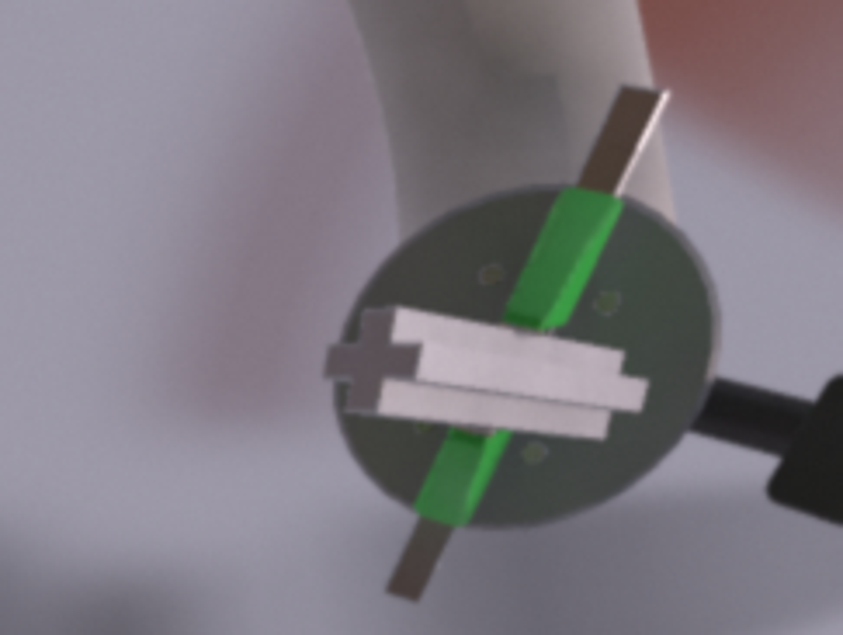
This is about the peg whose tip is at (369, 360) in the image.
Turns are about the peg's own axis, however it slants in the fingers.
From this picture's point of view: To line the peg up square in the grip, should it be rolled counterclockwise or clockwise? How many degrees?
Clockwise, 15°
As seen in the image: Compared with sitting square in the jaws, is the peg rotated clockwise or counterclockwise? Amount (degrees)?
Counterclockwise, 15°
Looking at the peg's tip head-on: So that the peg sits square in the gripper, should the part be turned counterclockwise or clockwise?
Clockwise
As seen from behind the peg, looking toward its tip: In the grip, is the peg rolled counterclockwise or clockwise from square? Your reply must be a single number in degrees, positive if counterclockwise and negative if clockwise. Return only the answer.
-15
